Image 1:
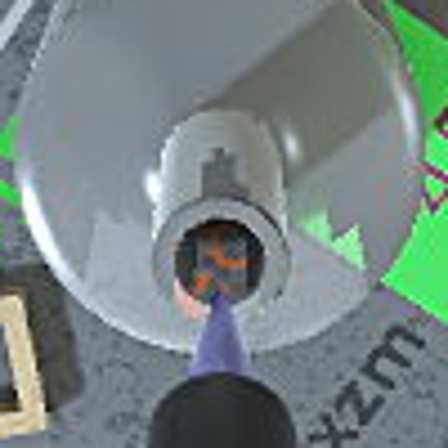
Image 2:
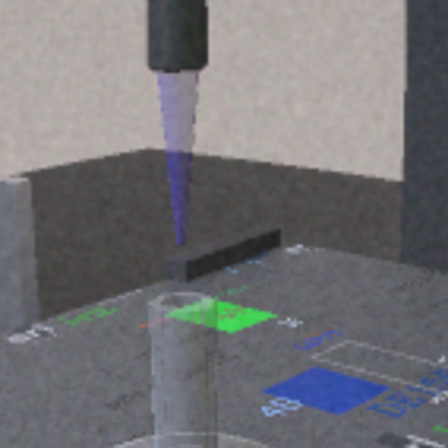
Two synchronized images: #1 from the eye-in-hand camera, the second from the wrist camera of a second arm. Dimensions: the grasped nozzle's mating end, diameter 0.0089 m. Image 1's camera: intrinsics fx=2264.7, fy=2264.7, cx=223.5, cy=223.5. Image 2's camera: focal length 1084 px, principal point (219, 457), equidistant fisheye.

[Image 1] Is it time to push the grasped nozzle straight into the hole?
Yes. It's lined up and straight, so push it straight in.
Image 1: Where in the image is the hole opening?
(220, 262)
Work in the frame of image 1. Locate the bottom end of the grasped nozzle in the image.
(220, 298)
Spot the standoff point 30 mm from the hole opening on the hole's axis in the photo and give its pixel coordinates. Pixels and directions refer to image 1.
(219, 358)
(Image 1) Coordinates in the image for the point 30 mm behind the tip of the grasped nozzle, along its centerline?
(221, 406)
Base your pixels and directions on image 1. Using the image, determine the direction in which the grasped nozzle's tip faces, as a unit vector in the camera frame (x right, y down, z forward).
[0.00, -0.28, 0.96]
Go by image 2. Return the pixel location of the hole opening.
(182, 300)
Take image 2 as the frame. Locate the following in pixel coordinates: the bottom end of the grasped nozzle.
(181, 244)
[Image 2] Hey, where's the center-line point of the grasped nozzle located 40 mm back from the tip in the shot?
(177, 59)
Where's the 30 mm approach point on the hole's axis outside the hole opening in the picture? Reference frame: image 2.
(179, 165)
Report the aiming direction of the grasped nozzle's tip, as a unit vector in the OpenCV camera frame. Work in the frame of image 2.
[0.01, 0.91, 0.42]
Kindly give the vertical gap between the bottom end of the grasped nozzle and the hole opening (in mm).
12.8 mm
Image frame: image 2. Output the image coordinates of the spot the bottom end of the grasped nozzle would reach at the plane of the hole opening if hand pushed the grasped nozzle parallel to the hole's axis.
(182, 300)
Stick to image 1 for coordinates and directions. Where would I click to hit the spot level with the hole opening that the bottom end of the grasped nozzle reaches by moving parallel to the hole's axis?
(220, 260)
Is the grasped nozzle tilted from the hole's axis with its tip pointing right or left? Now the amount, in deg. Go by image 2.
0°
